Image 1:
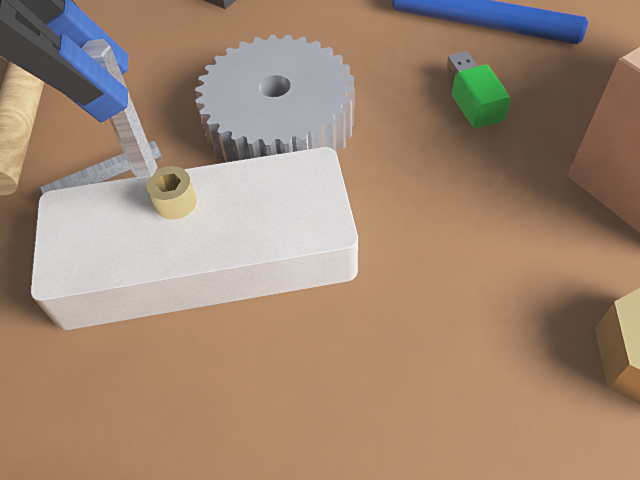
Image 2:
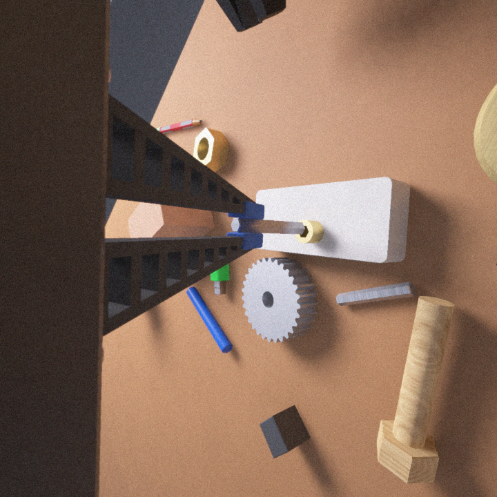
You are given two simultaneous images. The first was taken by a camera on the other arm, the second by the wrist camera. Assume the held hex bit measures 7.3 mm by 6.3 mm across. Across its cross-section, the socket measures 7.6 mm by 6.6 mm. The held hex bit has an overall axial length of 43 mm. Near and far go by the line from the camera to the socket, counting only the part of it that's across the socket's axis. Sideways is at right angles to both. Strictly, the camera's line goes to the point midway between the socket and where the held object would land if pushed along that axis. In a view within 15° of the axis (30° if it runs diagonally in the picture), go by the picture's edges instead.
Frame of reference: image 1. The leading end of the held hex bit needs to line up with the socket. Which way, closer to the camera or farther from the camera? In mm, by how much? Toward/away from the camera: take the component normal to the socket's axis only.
0.4 mm farther

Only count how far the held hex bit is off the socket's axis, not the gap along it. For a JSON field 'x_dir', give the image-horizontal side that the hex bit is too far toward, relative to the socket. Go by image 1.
left

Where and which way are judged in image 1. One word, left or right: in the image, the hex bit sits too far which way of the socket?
left

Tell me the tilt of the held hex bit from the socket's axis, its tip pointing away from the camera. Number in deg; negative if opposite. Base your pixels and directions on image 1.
0

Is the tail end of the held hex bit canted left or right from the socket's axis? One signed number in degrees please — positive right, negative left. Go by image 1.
0

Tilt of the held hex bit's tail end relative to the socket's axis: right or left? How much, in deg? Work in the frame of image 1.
0°
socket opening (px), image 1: (168, 182)
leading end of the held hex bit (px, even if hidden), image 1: (145, 170)
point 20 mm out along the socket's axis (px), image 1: (150, 135)
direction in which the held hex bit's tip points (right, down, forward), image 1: [0.04, 0.55, 0.83]
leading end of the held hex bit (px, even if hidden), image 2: (300, 228)
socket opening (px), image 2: (303, 231)
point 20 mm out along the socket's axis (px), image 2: (277, 230)
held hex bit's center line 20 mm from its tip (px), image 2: (272, 226)
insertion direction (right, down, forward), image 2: [0.77, 0.00, 0.63]
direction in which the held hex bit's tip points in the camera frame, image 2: [0.77, 0.00, 0.63]
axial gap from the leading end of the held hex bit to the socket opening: 8.3 mm
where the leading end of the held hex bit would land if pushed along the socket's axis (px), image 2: (310, 228)
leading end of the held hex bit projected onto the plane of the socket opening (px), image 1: (152, 189)
